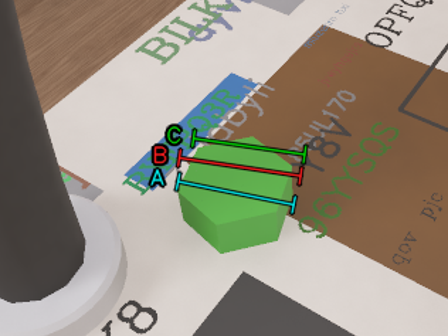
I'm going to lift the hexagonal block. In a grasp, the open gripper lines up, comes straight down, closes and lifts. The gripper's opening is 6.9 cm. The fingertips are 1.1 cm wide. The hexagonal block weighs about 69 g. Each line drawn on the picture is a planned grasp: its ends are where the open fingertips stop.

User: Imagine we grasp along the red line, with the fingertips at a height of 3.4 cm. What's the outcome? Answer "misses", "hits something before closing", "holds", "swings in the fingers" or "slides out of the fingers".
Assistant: misses
